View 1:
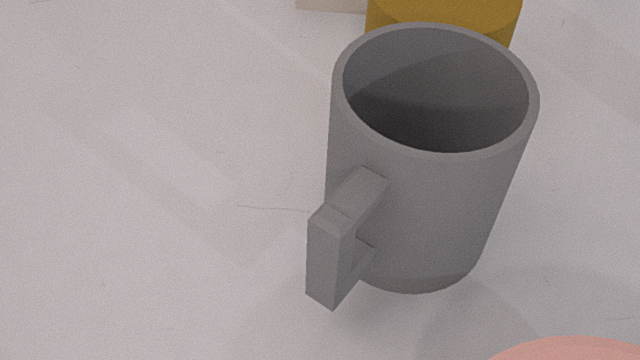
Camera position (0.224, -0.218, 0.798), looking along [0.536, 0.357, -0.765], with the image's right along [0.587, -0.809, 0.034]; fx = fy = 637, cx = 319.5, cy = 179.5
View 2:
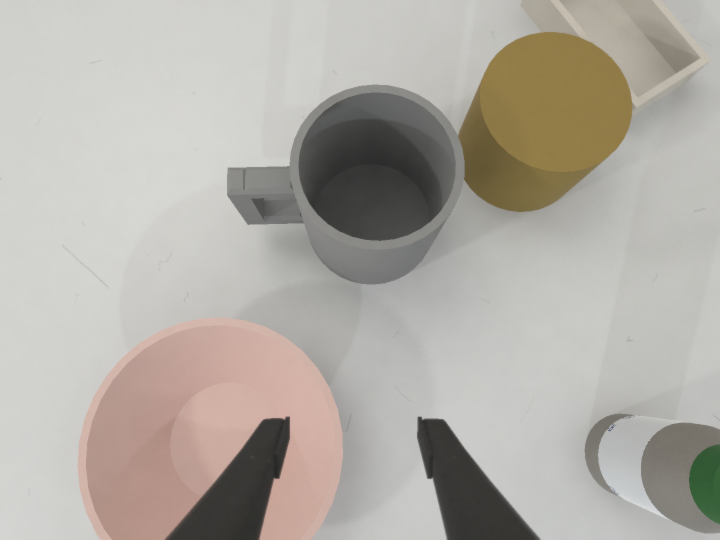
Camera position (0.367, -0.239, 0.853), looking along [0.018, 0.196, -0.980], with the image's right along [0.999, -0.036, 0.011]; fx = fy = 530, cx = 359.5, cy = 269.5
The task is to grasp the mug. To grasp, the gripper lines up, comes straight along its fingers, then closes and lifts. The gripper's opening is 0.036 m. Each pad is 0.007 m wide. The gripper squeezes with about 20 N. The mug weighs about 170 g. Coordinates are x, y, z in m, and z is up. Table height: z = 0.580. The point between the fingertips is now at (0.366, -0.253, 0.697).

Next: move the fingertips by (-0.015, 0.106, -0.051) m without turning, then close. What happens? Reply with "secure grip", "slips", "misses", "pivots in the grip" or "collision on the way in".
secure grip

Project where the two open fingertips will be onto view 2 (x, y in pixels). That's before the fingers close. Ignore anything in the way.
(266, 152) and (352, 152)

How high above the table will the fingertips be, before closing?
0.066 m
